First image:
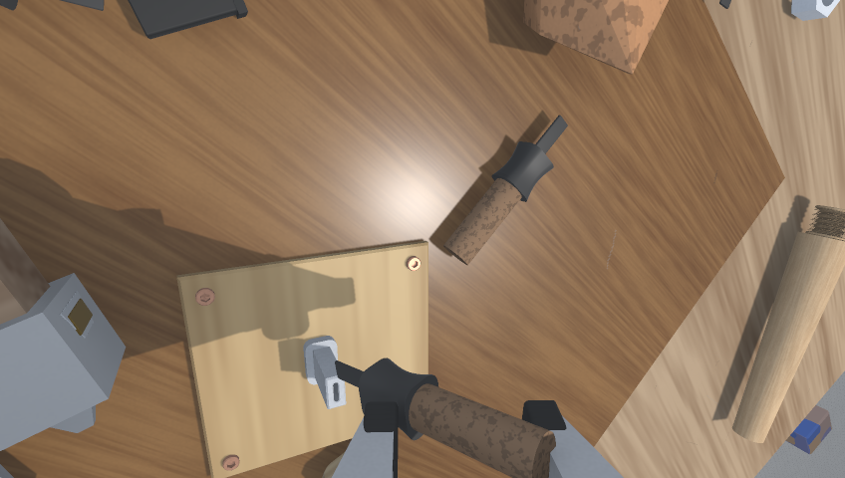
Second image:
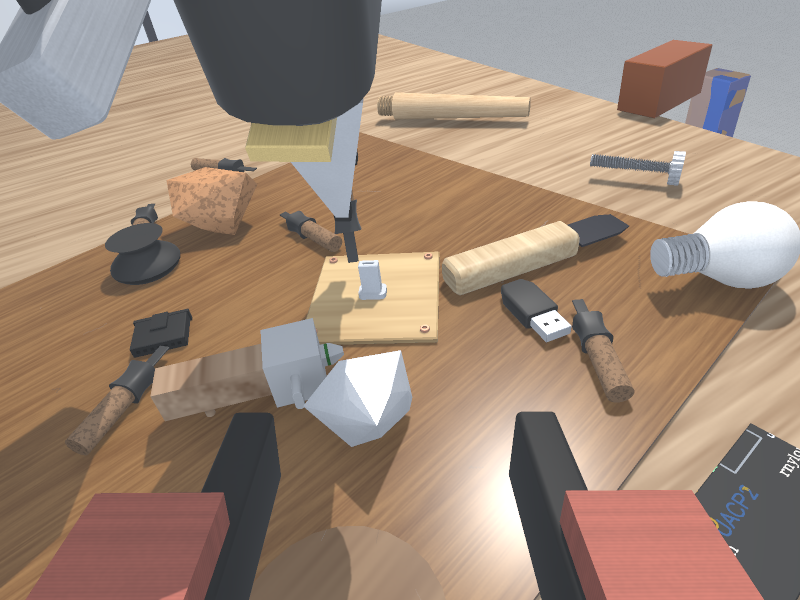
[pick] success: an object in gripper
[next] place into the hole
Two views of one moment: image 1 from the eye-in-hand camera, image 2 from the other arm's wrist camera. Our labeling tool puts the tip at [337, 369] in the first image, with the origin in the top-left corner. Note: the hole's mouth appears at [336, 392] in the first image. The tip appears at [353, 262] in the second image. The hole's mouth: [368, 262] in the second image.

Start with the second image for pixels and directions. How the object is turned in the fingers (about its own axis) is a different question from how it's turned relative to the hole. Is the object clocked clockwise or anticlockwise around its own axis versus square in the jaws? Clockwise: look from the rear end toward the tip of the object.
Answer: Anticlockwise
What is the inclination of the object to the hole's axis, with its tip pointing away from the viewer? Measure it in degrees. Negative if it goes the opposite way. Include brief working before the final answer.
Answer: Tip at [353, 262]
10 mm back along its center line: [349, 240]
If it were straight, that would be at [350, 243]
The difference has a component of 5.0 px away from the viewer
At about 1.16 px/mm, that's 5.0 / 1.16 = 4.3 mm
Its rear end leans asin(4.3 / 10) = 25° that way, so its tip points toward the viewer
So: -25
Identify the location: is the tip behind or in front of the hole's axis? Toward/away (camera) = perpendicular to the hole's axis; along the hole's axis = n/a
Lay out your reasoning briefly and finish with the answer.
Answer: The second image: tip at [353, 262], hole at [368, 262]
The first image: tip at [337, 369], hole at [336, 392]
Let g be the gap along the axis, d the offset away from the second image's camera, and s the offset to the right in the second image
s ≈ -6.5 mm
In the second image it looks 1.5 mm out along the axis: 0.83 g + 0.56 d + 0.01 s = 1.5
In the first image it looks 2.5 mm across the axis (right is positive): 1.0 d - 0.07 s = 2.5
Solving: g = 0.5 mm, d = 2.0 mm
So: Behind
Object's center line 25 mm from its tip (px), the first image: [414, 402]
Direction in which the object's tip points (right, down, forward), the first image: [-0.76, -0.09, 0.64]
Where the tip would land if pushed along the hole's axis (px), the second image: [353, 262]
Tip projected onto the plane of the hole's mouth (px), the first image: [336, 368]
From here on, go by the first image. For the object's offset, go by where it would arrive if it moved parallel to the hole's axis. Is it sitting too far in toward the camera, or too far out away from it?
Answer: Too far in toward the camera
